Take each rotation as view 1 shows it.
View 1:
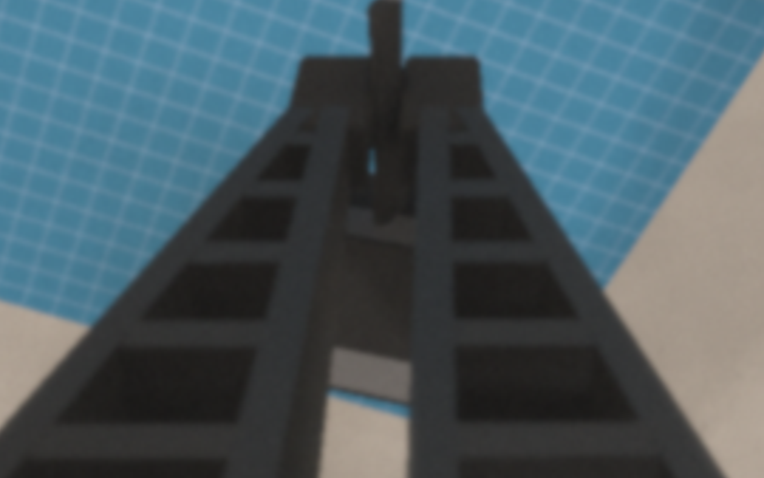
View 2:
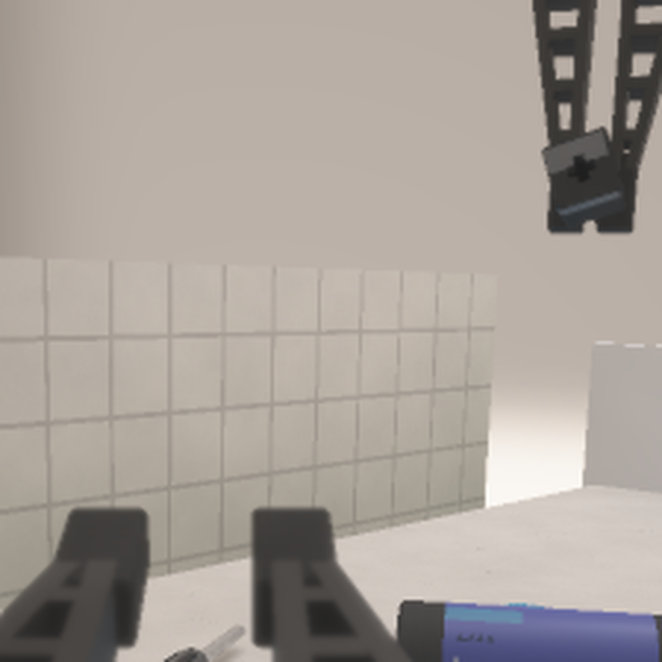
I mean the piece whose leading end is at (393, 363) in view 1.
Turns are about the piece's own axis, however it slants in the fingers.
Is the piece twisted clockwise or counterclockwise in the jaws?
Clockwise
